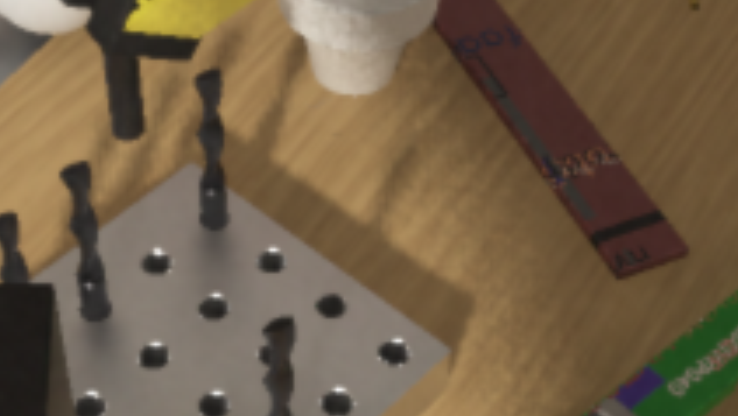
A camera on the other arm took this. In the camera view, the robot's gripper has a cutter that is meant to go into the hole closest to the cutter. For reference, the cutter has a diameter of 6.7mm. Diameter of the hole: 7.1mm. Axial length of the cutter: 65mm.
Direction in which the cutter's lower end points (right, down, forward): [-0.02, 0.60, 0.80]
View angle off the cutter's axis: 44.8 deg
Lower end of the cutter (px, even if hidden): (128,131)
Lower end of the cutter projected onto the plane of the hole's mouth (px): (151,342)
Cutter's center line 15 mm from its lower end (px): (122,75)
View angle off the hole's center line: 36.0 deg
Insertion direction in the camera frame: [-0.02, 0.60, 0.80]
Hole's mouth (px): (153,356)

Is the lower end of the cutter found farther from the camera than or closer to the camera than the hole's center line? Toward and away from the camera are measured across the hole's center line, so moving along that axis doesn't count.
Farther

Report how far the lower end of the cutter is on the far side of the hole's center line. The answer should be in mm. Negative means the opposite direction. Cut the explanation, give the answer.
4.1
